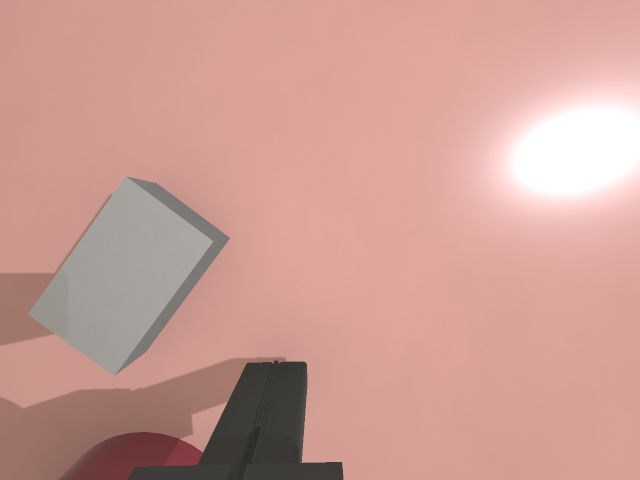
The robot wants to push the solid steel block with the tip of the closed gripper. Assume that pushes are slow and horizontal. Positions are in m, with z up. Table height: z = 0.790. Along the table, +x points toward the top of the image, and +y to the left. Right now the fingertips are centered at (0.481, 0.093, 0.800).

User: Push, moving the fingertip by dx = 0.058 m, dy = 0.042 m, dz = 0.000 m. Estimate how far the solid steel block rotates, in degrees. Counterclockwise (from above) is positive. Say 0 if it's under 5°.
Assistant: 37

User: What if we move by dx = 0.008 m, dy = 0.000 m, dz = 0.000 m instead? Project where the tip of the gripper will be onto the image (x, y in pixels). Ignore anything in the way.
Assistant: (276, 355)

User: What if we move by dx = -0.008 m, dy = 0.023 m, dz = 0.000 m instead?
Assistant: (223, 390)
